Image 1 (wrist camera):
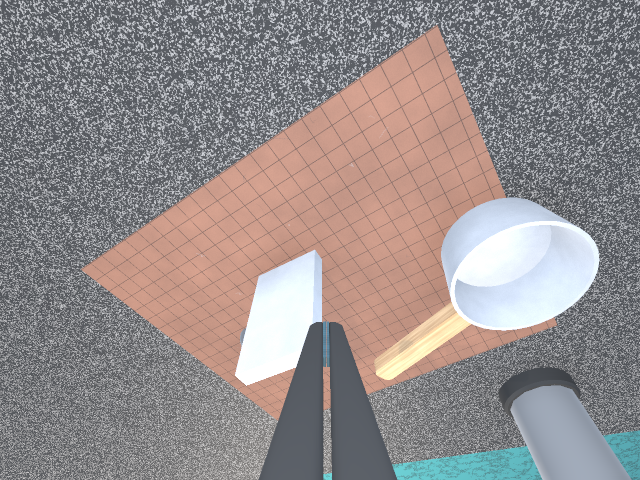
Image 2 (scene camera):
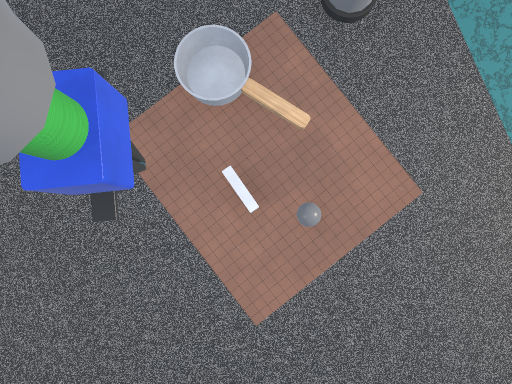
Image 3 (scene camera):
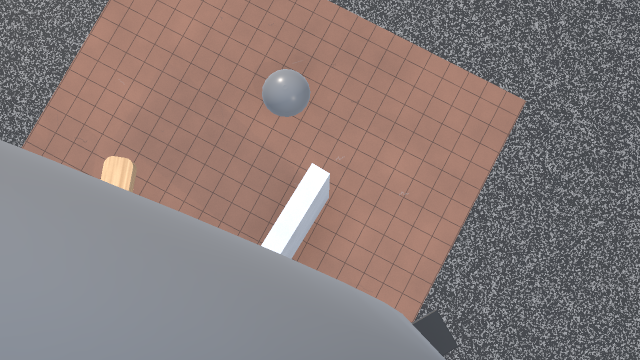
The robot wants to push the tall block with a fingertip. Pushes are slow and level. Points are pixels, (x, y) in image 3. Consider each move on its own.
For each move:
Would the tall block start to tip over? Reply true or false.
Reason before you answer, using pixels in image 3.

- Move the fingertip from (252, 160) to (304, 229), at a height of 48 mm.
Center of mass: (297, 219)
The push is 48 mm up, and the edge of the base is 8 mm past the center of mass.
Tipping takes table friction over about 0.2, and most tables have more.
Answer: true

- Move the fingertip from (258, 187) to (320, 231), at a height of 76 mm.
Center of mass: (297, 219)
The push is 76 mm up, and the edge of the base is 8 mm past the center of mass.
Tipping takes table friction over about 0.1, and most tables have more.
Answer: true
